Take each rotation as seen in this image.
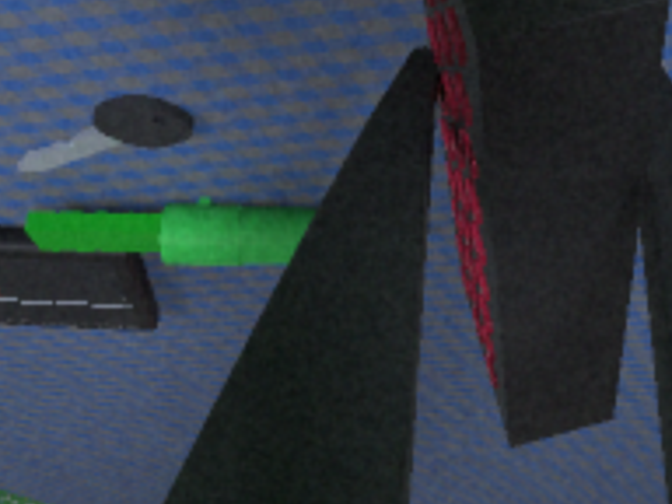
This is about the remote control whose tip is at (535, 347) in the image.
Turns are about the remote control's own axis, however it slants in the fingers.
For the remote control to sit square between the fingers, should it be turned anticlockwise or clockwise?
clockwise

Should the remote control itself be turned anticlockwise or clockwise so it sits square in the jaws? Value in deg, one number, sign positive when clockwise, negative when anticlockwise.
16
